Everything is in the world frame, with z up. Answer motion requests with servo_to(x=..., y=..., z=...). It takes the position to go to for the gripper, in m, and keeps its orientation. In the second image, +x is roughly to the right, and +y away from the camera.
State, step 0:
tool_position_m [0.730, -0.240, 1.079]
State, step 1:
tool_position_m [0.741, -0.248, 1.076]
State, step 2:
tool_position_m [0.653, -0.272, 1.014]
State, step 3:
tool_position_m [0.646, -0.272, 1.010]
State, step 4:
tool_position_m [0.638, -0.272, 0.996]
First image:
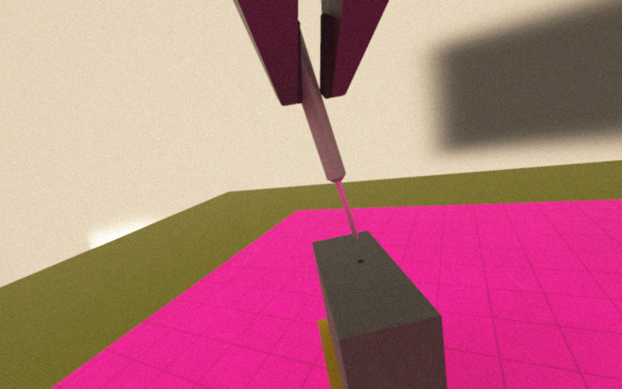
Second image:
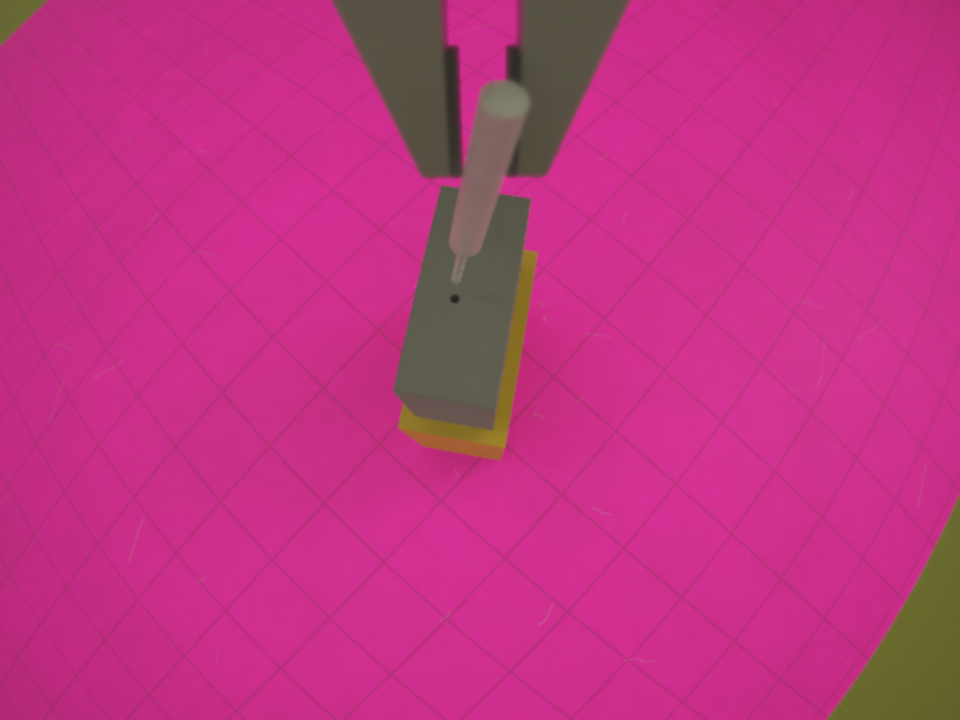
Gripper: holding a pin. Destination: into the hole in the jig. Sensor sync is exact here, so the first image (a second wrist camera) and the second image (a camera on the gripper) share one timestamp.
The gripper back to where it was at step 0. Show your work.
Now at [0.638, -0.272, 0.996]
Move by [0.092, 0.032, 0.083]
x: 0.638 + 0.092 = 0.730
y: -0.272 + 0.032 = -0.240
z: 0.996 + 0.083 = 1.079
Answer: servo_to(x=0.730, y=-0.240, z=1.079)
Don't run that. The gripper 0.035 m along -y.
servo_to(x=0.638, y=-0.307, z=0.996)
